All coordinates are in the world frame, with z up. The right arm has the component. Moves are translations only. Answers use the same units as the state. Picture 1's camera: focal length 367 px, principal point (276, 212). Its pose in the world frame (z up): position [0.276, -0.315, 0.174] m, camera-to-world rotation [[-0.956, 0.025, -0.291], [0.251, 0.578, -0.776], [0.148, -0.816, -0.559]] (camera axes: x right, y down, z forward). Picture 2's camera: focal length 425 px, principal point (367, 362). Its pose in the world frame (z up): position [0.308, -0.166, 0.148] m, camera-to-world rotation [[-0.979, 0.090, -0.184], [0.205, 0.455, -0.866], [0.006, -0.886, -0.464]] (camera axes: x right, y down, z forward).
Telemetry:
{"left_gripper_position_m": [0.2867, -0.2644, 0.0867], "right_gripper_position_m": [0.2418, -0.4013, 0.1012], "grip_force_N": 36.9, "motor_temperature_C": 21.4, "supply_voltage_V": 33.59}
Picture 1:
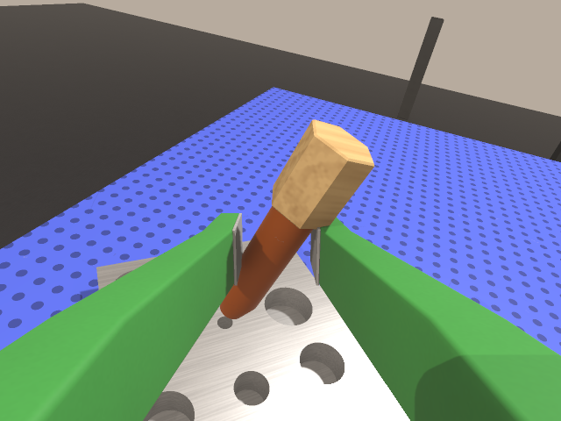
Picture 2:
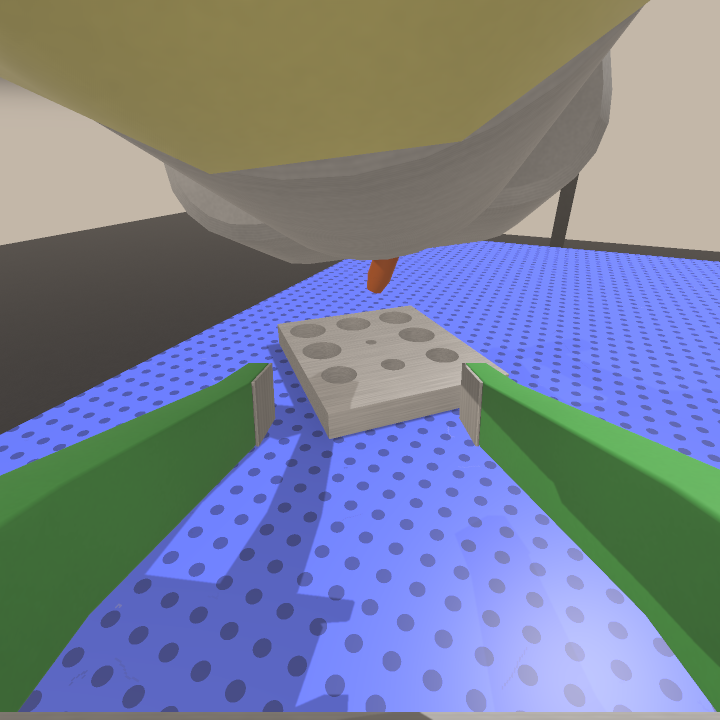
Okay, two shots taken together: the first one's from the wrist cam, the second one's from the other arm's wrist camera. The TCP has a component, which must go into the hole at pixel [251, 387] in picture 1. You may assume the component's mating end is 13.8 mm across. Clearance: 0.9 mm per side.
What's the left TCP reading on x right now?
0.2867 m
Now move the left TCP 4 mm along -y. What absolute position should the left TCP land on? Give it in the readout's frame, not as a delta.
[0.2867, -0.2684, 0.0867]
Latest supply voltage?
33.59 V
